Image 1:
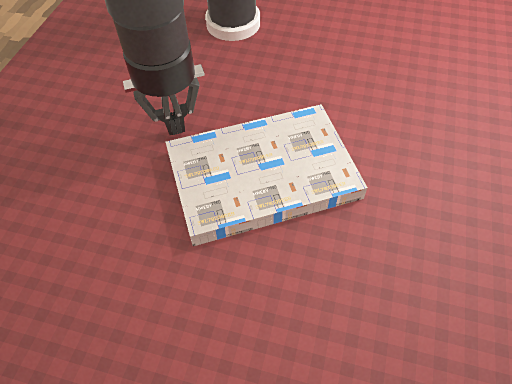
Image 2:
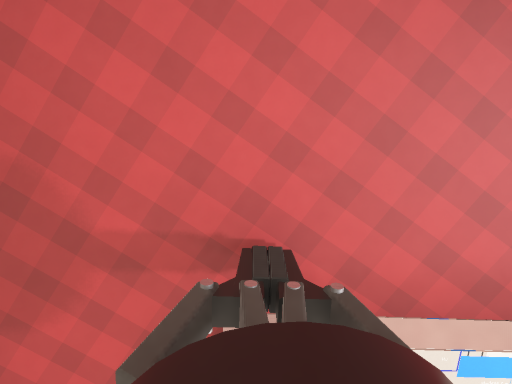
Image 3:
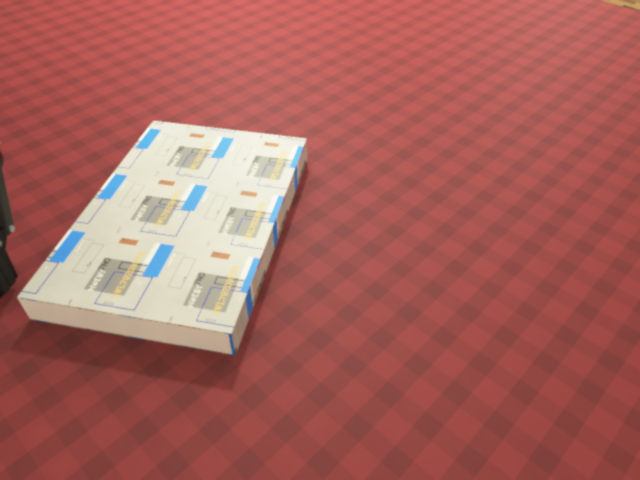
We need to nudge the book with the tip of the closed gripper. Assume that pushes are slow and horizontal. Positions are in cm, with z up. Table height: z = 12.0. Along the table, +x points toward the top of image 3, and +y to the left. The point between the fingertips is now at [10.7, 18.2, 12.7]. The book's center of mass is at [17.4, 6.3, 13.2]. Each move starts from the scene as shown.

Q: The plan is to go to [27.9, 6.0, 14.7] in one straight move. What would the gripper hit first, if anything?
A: The book

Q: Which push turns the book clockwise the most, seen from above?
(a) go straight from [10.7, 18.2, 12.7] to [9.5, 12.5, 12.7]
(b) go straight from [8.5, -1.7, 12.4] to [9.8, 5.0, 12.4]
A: (b)

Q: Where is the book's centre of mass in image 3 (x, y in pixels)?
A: [187, 216]

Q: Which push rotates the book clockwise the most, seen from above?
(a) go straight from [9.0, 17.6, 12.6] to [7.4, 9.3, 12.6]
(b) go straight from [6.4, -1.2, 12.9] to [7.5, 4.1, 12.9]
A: (b)

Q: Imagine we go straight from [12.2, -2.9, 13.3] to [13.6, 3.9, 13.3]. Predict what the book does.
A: It slides, and turns clockwise by about 10° (seen from above).

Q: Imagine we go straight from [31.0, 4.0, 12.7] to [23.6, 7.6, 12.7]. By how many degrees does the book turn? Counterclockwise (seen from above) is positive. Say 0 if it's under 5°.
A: 10

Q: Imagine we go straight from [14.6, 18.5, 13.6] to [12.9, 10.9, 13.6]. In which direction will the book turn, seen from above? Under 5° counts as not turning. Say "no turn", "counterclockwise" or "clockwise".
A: counterclockwise

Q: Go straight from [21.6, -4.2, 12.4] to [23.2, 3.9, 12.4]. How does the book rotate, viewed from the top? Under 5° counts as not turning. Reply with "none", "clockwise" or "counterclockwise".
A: counterclockwise

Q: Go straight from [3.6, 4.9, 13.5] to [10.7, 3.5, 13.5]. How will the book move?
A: It slides, and turns counterclockwise by about 10° (seen from above).

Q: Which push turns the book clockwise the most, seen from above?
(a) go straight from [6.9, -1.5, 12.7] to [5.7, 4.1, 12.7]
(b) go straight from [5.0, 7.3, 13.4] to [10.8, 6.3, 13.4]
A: (a)

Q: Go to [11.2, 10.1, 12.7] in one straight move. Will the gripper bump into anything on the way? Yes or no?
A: Yes
